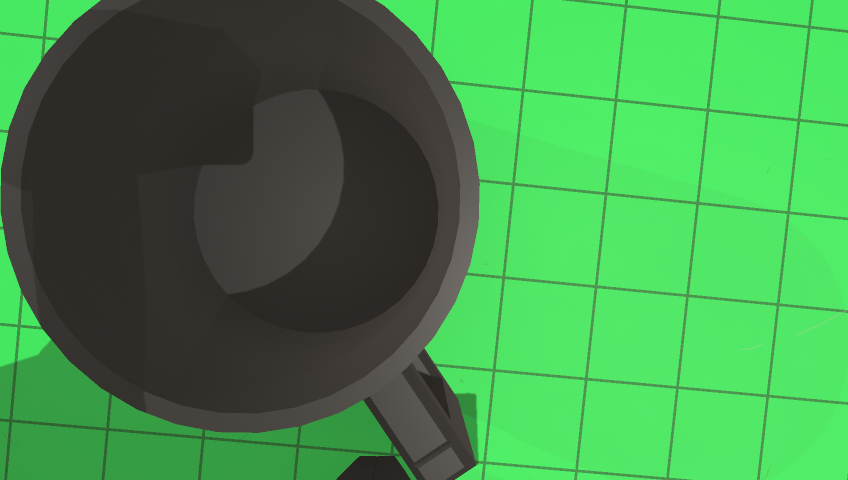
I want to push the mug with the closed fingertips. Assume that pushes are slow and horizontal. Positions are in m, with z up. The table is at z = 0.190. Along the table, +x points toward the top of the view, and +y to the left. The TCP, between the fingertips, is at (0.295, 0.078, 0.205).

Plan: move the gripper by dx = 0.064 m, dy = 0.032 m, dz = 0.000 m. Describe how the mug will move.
It slides, and turns clockwise by about 15° (seen from above).
